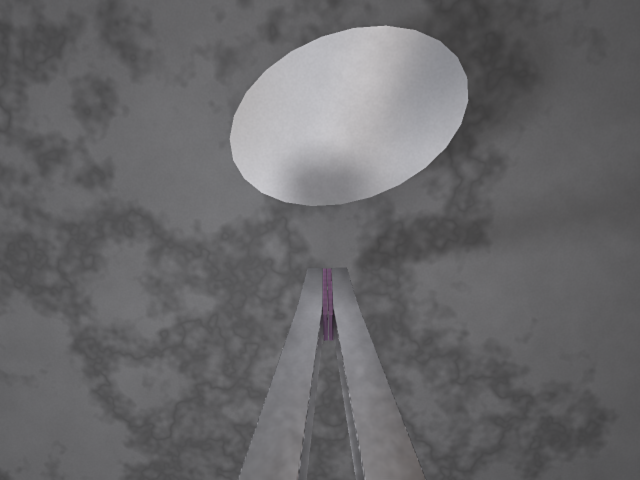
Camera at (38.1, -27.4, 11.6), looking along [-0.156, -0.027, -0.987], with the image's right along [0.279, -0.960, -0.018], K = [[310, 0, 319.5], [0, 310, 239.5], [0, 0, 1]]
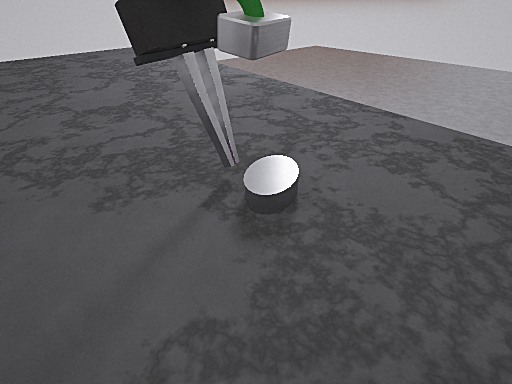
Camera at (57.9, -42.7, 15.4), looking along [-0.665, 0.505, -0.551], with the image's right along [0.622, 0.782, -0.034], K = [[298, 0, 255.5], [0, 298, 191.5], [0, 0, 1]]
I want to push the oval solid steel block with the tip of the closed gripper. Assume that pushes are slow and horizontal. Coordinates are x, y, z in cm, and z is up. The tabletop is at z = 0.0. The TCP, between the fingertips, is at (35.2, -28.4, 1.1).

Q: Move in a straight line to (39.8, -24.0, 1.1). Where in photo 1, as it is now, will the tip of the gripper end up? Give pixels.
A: (237, 108)

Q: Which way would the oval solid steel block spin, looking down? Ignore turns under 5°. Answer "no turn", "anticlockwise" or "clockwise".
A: clockwise

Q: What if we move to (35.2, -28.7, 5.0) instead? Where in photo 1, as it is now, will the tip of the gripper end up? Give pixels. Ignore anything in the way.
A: (343, 333)

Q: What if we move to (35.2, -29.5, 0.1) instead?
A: (356, 280)

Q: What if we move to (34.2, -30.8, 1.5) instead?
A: (386, 329)
